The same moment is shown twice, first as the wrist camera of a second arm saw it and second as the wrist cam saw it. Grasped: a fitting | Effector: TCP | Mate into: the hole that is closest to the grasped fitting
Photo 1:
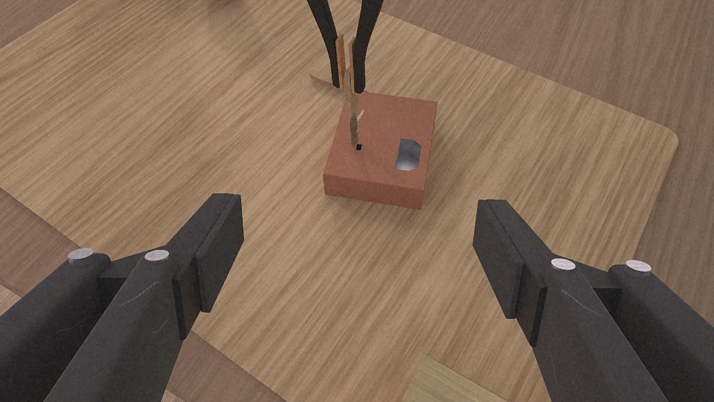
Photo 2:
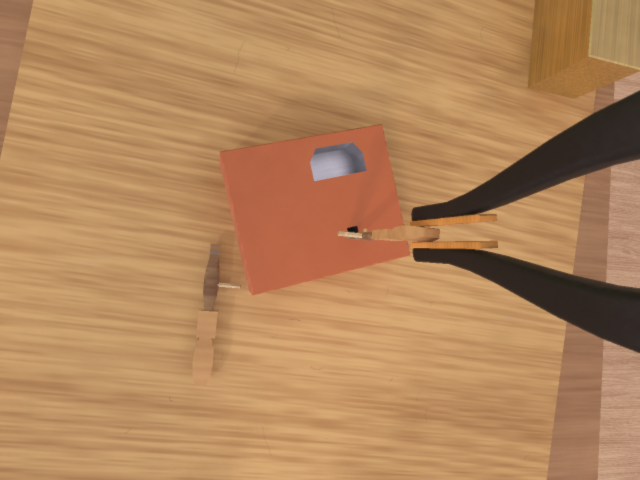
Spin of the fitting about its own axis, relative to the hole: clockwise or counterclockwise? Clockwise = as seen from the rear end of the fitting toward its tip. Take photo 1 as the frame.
Clockwise

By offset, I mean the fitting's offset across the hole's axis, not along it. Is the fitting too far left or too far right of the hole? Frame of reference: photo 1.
left

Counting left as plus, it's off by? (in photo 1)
2.4 mm

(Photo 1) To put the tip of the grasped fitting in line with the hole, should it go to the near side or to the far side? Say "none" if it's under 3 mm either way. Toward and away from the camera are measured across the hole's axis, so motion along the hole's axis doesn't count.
none

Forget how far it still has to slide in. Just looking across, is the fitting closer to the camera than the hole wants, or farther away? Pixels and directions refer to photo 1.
farther away

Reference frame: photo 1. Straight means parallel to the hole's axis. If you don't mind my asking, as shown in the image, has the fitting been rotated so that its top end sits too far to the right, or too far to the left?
Its top end sits 2° too far to the left.

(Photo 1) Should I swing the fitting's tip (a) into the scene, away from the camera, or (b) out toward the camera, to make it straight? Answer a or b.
b

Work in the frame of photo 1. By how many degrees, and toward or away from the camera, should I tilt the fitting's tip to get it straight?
3 degrees, toward the camera.
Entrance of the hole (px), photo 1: (358, 147)
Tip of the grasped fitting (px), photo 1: (354, 144)
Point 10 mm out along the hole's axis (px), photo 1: (358, 135)
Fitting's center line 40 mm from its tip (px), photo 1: (351, 96)
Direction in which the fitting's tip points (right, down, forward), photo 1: [0.04, 0.51, 0.86]
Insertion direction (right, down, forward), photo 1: [0.00, 0.56, 0.83]
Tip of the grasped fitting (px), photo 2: (351, 237)
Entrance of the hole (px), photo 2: (352, 230)
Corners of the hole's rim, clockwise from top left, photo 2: (347, 228), (357, 225), (358, 232), (348, 234)
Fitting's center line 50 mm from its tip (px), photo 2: (414, 233)
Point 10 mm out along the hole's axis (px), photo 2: (361, 228)
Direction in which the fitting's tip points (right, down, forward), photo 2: [-0.28, 0.01, 0.96]
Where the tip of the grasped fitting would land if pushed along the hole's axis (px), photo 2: (351, 237)
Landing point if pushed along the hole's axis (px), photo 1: (354, 144)
